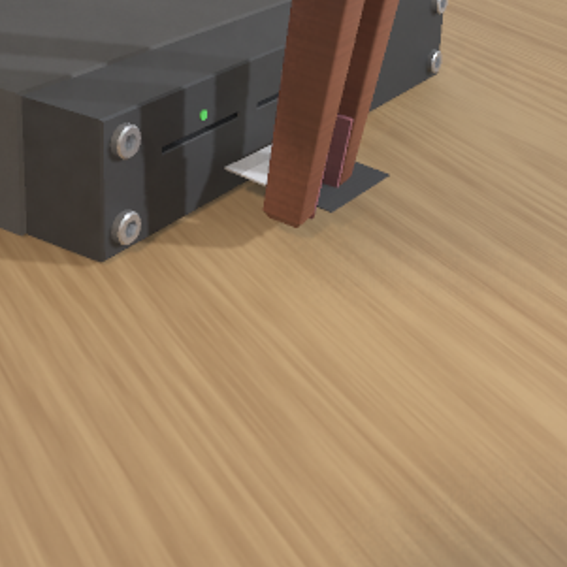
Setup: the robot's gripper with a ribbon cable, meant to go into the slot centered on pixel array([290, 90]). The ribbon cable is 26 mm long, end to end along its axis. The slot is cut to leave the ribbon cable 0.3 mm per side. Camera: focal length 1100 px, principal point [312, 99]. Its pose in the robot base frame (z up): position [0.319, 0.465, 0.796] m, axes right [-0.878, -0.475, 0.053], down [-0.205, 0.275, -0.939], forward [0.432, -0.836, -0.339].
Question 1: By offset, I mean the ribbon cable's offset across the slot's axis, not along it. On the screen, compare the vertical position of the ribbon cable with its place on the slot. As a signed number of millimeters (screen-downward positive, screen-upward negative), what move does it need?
-14.7 mm
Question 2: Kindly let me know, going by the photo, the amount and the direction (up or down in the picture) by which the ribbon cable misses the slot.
Down, 14.7 mm
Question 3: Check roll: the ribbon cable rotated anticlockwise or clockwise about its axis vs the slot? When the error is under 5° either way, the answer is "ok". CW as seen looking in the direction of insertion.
ok
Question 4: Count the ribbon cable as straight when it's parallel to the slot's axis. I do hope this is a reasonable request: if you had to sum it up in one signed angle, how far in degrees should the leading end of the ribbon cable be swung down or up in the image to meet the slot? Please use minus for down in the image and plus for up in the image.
-5°
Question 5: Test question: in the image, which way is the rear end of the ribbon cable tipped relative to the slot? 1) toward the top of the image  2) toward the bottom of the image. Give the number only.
2
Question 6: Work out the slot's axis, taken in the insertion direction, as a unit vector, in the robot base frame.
[1.00, -0.06, 0.00]
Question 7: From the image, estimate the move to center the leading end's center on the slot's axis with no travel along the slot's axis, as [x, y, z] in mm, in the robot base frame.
[-0.9, -15.9, 8.9]
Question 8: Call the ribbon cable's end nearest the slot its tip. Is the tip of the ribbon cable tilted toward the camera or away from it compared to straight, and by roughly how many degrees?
Toward the camera, 2°
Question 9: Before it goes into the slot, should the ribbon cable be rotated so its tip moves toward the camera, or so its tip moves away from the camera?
It should be rotated so its tip moves away from the camera.
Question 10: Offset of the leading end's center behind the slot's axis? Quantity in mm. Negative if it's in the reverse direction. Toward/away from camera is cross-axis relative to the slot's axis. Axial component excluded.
-10.8
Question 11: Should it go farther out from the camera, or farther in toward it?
Farther out from the camera, 10.8 mm.
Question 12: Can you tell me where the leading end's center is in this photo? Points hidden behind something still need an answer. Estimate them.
[258, 151]
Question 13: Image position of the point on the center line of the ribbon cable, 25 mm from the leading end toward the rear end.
[359, 191]
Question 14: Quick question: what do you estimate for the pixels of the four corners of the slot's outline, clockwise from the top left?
[258, 103], [319, 74], [319, 79], [258, 108]
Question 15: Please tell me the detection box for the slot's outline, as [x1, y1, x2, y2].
[258, 74, 319, 108]
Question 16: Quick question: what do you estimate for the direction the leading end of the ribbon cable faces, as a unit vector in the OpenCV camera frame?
[-0.84, -0.31, 0.45]
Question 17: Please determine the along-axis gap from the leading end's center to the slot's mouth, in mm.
2.8 mm
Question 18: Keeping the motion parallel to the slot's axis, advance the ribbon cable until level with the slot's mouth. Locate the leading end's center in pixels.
[248, 148]
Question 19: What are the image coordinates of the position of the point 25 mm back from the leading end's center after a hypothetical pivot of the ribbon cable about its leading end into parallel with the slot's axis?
[360, 181]
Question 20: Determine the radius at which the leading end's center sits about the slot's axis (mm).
18.2 mm
